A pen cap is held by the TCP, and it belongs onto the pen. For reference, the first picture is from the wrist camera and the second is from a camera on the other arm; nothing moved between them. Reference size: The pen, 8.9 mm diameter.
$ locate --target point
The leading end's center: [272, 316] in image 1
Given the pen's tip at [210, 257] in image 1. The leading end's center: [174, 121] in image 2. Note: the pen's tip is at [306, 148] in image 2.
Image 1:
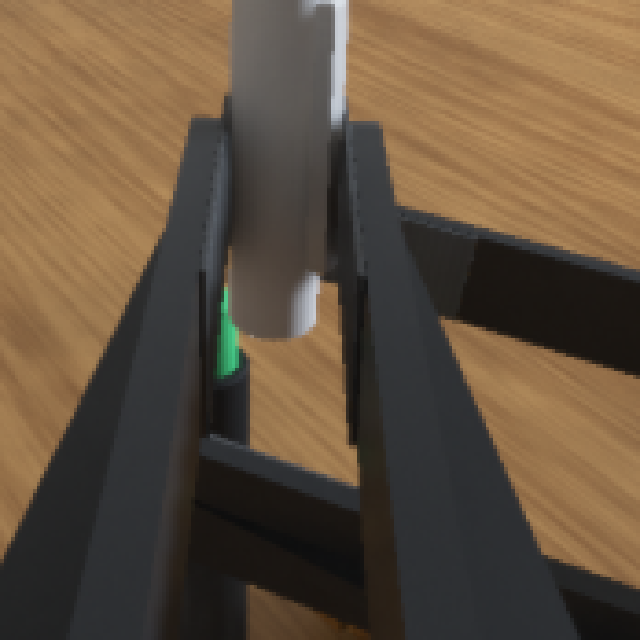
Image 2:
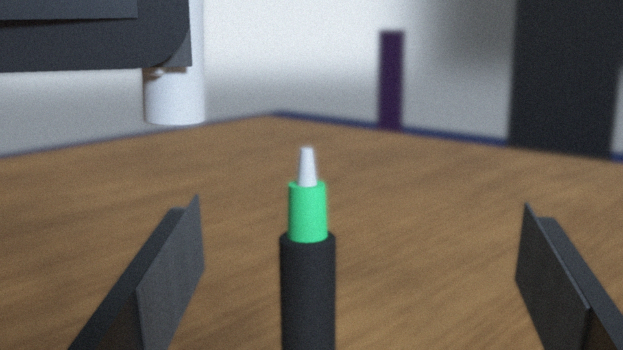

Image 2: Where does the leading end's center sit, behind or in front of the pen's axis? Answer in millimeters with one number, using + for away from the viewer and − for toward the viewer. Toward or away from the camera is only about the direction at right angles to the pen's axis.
-11.8

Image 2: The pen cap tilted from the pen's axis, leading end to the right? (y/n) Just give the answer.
No

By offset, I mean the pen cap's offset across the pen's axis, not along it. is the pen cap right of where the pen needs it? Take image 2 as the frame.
no

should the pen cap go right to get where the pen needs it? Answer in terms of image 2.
yes
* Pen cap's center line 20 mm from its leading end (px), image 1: [275, 178]
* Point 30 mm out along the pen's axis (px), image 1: [208, 81]
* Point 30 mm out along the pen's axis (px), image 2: [304, 3]
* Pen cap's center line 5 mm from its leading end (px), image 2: [173, 94]
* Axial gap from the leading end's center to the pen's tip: 8.5 mm
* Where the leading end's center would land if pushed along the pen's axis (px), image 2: [177, 165]
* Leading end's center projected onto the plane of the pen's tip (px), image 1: [271, 369]

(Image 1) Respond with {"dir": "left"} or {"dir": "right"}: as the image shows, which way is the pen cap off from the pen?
{"dir": "right"}
